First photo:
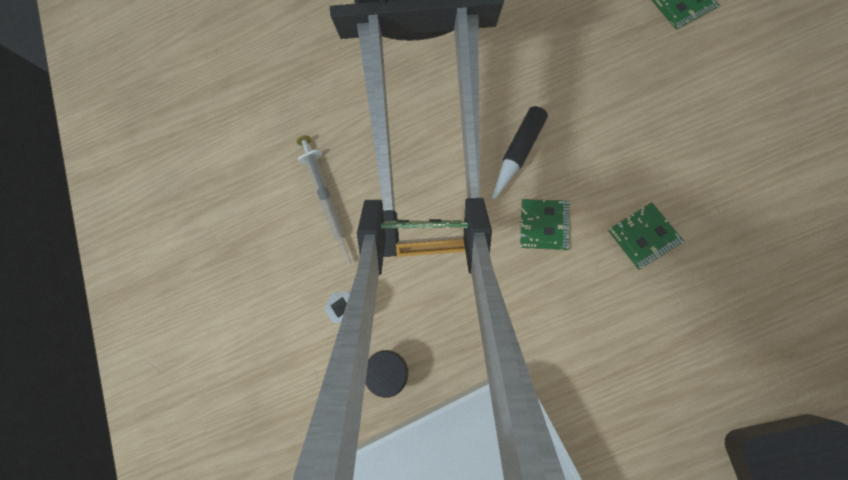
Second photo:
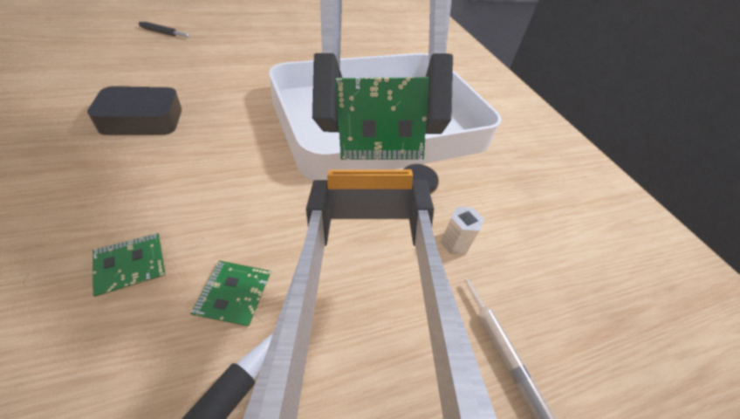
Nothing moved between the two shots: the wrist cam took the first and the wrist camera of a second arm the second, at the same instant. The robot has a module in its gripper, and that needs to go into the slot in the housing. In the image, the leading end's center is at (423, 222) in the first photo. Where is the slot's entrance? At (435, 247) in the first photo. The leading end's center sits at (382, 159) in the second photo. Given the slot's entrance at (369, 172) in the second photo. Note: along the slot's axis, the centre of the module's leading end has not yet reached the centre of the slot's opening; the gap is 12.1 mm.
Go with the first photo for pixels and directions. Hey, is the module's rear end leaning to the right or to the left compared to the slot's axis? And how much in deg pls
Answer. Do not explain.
Right, 1°
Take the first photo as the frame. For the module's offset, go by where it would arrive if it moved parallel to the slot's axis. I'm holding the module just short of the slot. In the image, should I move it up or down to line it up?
down
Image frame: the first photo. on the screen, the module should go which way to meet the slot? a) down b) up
a
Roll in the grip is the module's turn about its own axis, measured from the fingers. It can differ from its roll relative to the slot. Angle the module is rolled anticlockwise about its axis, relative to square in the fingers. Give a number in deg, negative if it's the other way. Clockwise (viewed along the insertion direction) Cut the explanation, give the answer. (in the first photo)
0
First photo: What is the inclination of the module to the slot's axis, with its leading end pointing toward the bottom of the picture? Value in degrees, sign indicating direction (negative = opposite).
0
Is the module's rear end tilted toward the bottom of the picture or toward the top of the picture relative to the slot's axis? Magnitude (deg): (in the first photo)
0°
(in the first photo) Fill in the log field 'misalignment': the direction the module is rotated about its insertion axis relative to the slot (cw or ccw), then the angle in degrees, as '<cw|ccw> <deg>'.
cw 3
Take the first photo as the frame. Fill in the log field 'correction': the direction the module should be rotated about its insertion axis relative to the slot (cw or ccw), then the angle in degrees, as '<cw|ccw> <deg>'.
ccw 3
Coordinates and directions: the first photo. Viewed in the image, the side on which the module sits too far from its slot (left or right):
Left
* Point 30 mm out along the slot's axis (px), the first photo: (437, 255)
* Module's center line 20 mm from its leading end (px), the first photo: (424, 224)
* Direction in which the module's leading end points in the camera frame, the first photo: [-0.02, -0.09, 1.00]
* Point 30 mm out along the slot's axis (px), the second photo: (369, 106)
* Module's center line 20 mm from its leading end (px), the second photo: (381, 110)
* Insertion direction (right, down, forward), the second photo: [0.00, 0.86, 0.50]
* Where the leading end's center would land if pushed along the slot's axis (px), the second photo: (381, 185)
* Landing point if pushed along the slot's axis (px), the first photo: (423, 221)
